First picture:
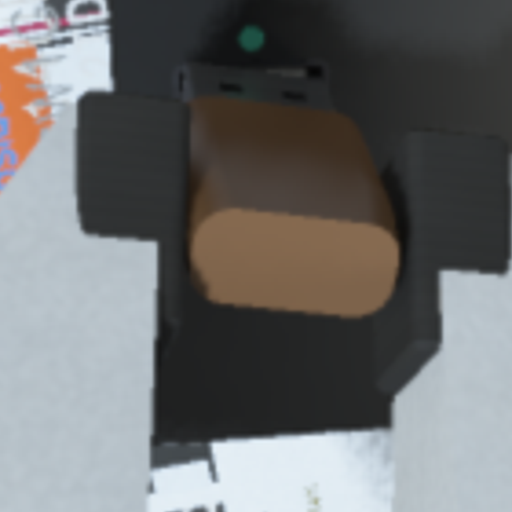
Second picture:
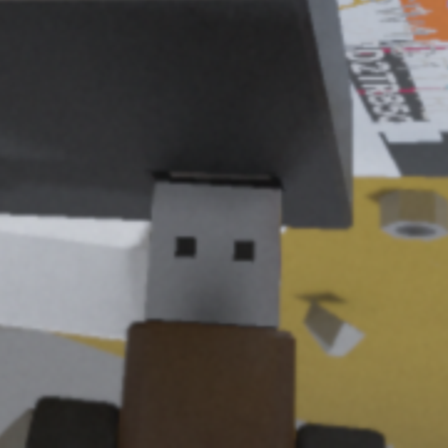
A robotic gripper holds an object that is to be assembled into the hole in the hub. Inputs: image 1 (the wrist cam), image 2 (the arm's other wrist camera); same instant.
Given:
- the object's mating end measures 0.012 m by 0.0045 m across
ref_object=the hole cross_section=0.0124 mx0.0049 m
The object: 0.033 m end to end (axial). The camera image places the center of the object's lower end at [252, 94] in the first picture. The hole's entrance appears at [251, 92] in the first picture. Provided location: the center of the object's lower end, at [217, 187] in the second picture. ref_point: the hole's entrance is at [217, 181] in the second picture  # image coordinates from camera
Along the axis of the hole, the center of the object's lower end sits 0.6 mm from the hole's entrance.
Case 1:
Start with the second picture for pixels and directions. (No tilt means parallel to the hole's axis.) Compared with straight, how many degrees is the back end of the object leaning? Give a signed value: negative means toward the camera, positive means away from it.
+7°

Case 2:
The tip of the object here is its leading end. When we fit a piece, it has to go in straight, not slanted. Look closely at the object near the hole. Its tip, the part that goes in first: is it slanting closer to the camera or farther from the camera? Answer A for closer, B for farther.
A

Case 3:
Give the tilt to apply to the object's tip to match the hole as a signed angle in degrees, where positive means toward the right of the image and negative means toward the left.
+2°

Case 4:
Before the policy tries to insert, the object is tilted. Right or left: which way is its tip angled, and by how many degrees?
Left, 2 degrees

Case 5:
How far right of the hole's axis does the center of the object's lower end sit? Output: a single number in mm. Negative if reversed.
0.0

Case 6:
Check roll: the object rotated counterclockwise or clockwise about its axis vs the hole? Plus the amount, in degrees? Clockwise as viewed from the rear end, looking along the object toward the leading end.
clockwise, 10°
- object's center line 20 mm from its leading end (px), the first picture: [275, 185]
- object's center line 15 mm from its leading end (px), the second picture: [209, 364]
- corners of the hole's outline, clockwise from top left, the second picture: [149, 171], [279, 175], [285, 191], [160, 186]
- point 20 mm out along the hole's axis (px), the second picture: [200, 419]
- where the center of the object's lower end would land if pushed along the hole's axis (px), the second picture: [218, 181]
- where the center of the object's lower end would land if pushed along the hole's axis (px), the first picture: [251, 91]

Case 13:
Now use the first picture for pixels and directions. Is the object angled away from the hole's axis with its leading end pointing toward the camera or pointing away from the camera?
away

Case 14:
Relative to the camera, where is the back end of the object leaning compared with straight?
Toward the camera
